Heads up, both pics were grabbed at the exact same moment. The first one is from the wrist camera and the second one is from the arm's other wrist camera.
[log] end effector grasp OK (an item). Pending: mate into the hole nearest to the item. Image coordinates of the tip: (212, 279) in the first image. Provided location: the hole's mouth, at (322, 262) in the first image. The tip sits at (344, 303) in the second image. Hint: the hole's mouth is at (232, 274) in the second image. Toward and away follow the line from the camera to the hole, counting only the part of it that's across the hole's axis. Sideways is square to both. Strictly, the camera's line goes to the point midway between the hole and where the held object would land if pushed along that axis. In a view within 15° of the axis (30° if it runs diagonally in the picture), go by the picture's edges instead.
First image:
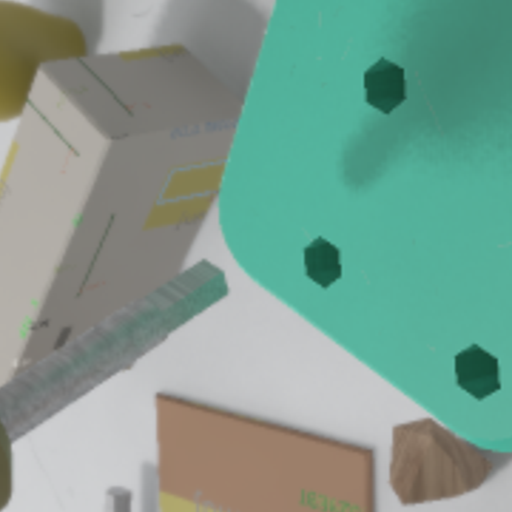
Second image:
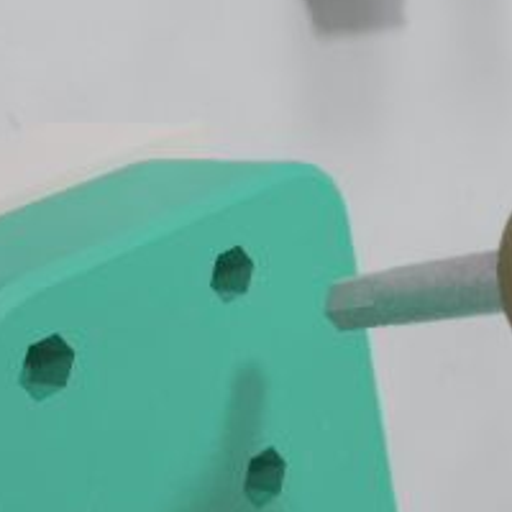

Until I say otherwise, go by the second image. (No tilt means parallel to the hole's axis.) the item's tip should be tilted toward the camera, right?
yes

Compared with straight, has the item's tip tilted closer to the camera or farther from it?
Farther from the camera.

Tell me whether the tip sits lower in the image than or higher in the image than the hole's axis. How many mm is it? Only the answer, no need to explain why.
1.9 mm lower

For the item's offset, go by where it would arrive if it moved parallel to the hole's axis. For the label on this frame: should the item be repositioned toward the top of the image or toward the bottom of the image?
Top

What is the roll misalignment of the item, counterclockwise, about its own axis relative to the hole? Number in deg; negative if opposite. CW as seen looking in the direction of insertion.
-4

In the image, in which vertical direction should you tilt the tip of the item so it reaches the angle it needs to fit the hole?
Up

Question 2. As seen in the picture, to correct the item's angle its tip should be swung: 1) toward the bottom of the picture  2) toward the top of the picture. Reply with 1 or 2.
2
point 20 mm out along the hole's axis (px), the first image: (186, 293)
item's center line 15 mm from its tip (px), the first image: (115, 343)
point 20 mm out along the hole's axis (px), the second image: (363, 284)
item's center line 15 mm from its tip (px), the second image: (425, 291)
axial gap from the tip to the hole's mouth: 17.6 mm
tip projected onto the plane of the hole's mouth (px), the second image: (229, 293)
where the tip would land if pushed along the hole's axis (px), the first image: (331, 252)

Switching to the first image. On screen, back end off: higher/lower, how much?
Lower, 16°
